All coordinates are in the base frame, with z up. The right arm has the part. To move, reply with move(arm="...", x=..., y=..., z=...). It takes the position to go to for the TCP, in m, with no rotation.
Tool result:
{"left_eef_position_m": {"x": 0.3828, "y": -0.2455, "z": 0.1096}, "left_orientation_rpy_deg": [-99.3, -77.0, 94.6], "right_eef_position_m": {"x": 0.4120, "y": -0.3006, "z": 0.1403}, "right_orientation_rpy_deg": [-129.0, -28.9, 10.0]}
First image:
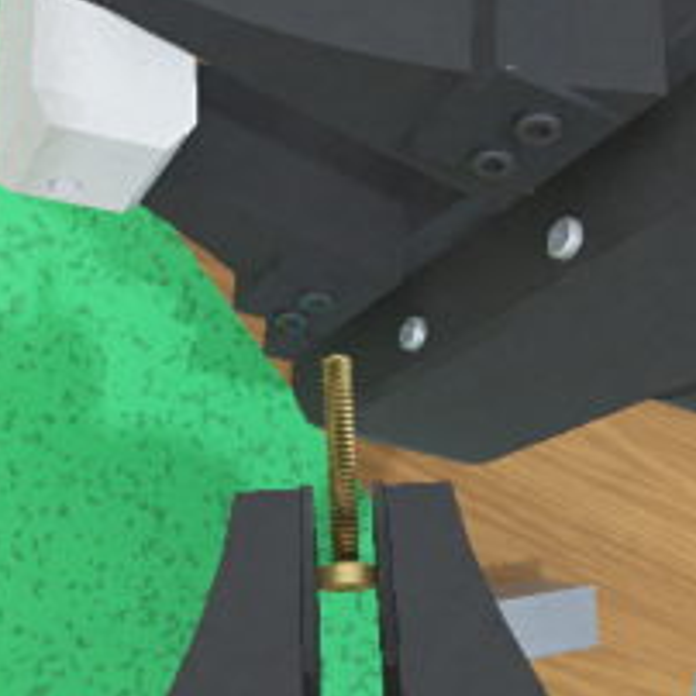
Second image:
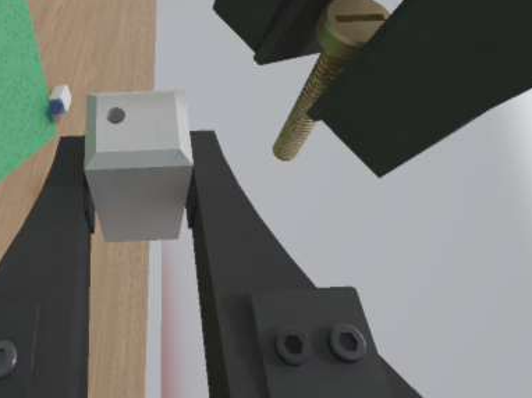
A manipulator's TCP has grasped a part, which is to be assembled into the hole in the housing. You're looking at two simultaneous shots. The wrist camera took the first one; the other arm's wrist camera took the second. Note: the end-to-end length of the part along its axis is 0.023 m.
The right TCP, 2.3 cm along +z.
move(arm="right", x=0.4120, y=-0.3006, z=0.1633)
